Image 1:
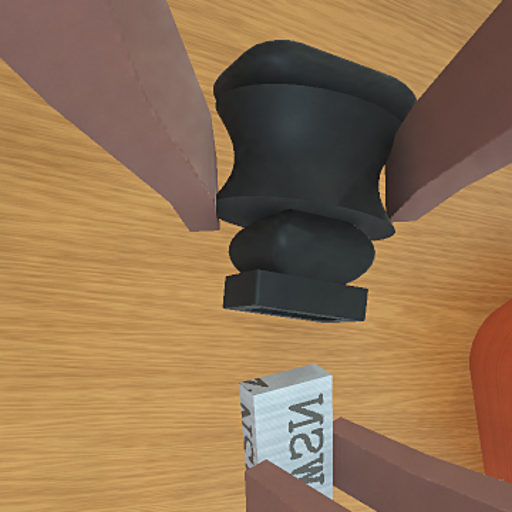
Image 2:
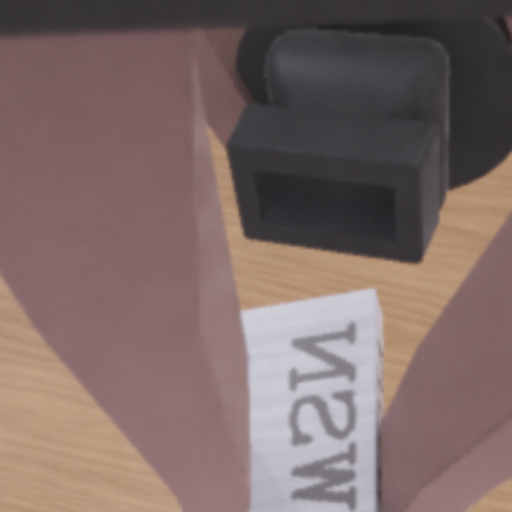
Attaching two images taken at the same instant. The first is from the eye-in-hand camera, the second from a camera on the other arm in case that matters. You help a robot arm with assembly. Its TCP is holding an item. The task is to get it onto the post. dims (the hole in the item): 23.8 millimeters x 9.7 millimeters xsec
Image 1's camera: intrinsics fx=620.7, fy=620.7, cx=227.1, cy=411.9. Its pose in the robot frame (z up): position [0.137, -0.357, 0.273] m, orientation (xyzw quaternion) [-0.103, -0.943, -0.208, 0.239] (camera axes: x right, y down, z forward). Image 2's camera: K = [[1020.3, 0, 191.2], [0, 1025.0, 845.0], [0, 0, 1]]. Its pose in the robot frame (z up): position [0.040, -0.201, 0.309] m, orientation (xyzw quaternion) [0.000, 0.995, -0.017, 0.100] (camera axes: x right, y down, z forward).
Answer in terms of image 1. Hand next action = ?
Tilt the item's tail end 8 degrees left and 25 degrees to the near side, pivoting on its leading end. Roll it 2 degrees clockwise, as seen from its tail end. Move the item 3 mm left and 1 mm to the near side. Then push it straight on.
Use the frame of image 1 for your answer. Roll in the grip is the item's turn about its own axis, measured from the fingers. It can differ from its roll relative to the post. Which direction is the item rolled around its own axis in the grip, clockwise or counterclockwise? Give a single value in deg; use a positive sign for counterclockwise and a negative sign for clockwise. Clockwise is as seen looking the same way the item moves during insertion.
27
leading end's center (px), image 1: x=293, y=314
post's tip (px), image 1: x=285, y=378
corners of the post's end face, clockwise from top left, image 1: x=238, y=382, x=315, y=363, x=332, y=374, x=253, y=395
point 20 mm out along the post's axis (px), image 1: x=282, y=306
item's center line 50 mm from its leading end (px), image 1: x=313, y=111
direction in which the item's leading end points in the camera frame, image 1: [-0.09, 0.99, 0.07]
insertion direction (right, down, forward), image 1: [0.08, 0.88, 0.47]
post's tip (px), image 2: x=306, y=315
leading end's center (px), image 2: x=324, y=205
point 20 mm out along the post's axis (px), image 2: x=306, y=190
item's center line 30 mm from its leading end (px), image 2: x=390, y=64
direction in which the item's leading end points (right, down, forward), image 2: [-0.39, 0.90, -0.20]
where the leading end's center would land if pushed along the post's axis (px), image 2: x=325, y=312
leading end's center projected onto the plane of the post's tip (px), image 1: x=295, y=376
